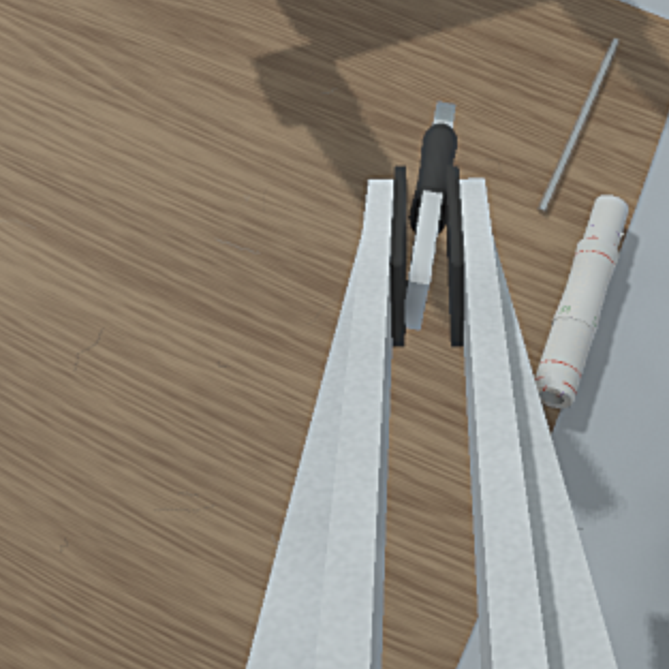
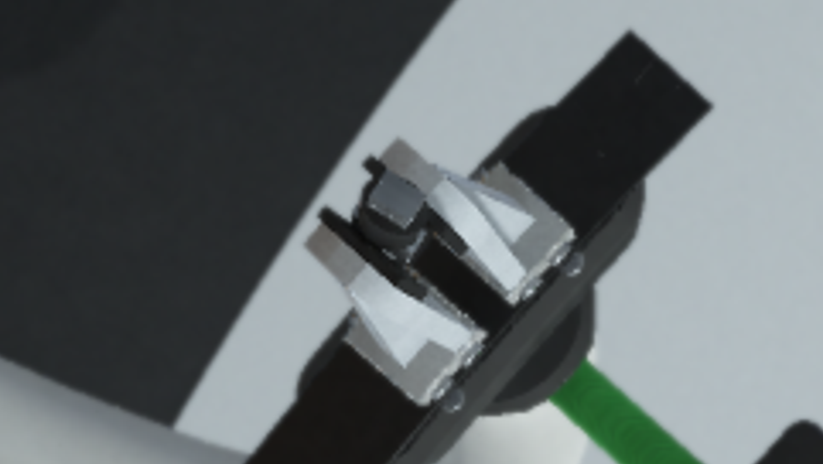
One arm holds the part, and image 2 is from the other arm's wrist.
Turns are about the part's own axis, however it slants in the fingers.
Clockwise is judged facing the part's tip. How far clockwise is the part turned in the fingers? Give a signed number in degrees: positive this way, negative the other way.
-9
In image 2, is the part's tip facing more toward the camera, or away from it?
Toward
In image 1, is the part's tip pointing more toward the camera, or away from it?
Away
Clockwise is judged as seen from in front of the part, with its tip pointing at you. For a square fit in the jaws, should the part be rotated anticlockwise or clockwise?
Clockwise
